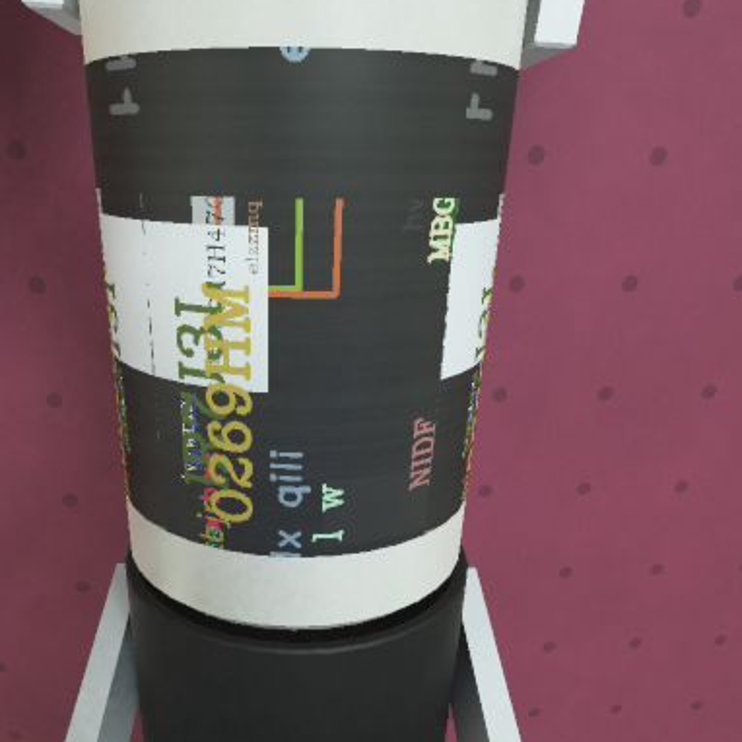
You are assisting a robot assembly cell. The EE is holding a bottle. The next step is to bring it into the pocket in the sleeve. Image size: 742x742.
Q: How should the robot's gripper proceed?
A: Shift the bottle 4 mm to the far side. Then guide it straight in.
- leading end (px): (295, 540)
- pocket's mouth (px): (296, 544)
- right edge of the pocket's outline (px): (452, 547)
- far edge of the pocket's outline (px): (297, 479)
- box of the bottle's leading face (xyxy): [146, 479, 443, 629]
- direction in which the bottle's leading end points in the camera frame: [-0.01, 0.91, 0.41]
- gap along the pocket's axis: 3 mm
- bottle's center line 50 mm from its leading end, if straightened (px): (300, 188)
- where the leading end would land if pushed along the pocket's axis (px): (294, 558)
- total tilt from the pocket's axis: 0 degrees
